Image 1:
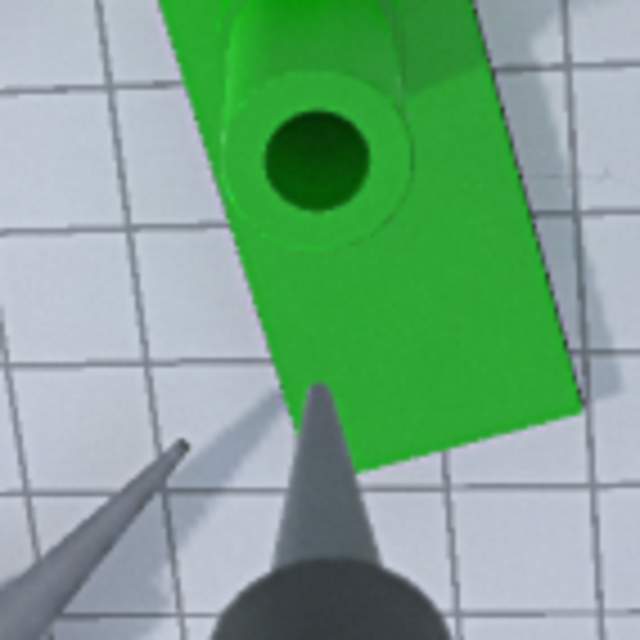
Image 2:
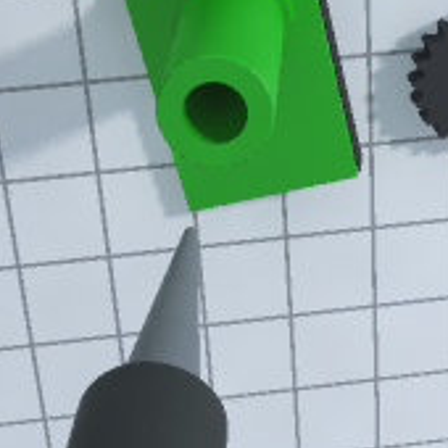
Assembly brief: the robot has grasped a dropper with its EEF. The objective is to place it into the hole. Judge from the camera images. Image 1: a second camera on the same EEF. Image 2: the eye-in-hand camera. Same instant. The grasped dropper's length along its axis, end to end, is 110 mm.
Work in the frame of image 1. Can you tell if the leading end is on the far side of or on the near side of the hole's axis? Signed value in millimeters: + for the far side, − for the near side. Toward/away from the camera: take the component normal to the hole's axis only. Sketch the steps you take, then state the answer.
Image 1: leading end at [319, 393], hole at [317, 161]
Image 2: leading end at [191, 233], hole at [214, 113]
Let g be the gap along the axis, d the offset away from image 1's camera, and s the offset to the right in image 1
s ≈ -1.0 mm
In image 1 it looks 22.0 mm out along the axis: 0.29 g + 0.96 d + 0.01 s = 22.0
In image 2 it looks 18.4 mm out along the axis: 0.37 g - 0.91 d + 0.2 s = 18.4
Solving: g = 61.2 mm, d = 4.4 mm
Answer: +4.4
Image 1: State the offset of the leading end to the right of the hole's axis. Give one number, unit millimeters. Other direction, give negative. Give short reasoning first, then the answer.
Leading end at [319, 393], hole at [317, 161]
Gap along the axis ≈ 60.9 mm
Pushed straight in, it lands at [310, 196]
Its miss has a component of 8.8 px left
Scale that way ≈ 8.44 px/mm
Offset = 8.8 / 8.44 = 1.0 mm
Answer: -1.0
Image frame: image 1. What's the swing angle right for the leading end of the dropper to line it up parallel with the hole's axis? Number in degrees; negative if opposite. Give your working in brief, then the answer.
Leading end at [319, 393]
30 mm back along its center line: [325, 535]
If it were straight, that would be at [325, 535]
The difference has a component of 0.1 px left
At about 12.24 px/mm, that's 0.1 / 12.24 = 0.0 mm
Its back end leans asin(0.0 / 30) = 0° that way
Answer: 0
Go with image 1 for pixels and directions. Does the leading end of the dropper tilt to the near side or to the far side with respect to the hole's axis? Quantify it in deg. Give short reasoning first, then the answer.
If it were straight, the dropper would be seen about 23° from end-on
It's seen about 23° from end-on
Its back end leans 23 - 23 = 0°
Answer: 0°
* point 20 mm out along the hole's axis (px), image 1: [320, 213]
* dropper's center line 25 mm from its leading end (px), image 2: [174, 314]
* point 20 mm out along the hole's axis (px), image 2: [206, 154]
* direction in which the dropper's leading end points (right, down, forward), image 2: [0.03, -0.54, 0.84]
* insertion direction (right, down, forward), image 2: [0.03, -0.54, 0.84]
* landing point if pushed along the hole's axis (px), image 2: [219, 91]
